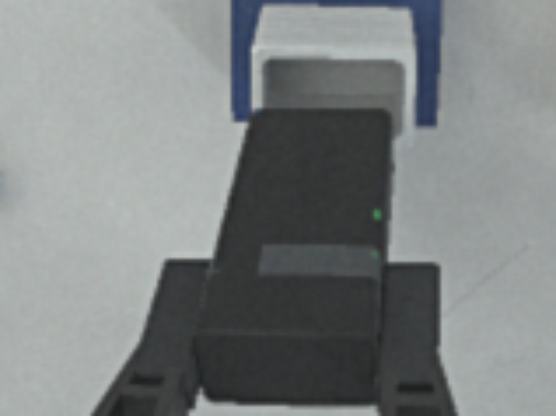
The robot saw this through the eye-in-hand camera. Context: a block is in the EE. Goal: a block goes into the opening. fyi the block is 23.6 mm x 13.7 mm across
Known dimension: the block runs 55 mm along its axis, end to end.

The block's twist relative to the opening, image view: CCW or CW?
CCW

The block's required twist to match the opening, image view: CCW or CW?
CW

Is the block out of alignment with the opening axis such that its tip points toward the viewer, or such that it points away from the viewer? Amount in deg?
10° toward

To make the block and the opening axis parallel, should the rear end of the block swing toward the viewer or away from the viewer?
toward

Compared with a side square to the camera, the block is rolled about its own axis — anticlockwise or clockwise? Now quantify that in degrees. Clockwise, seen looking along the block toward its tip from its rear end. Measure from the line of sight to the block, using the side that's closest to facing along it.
11° anticlockwise

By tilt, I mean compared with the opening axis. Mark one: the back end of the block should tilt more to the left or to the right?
right

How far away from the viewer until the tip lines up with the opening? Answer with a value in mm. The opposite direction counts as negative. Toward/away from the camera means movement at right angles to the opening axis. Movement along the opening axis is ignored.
-4.6

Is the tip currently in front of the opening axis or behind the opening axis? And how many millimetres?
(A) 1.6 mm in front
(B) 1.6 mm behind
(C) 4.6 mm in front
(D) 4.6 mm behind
D
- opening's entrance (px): x=333, y=99
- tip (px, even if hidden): x=322, y=142
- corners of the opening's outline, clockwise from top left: x=261, y=56, x=406, y=60, x=403, y=139, x=261, y=136
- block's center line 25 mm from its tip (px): x=307, y=232
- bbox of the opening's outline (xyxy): [261, 56, 406, 139]
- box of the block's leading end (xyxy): [252, 108, 391, 174]
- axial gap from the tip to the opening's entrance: 8.2 mm
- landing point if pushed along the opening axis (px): x=324, y=123
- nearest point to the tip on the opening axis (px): x=332, y=117
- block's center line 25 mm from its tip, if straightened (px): x=318, y=209
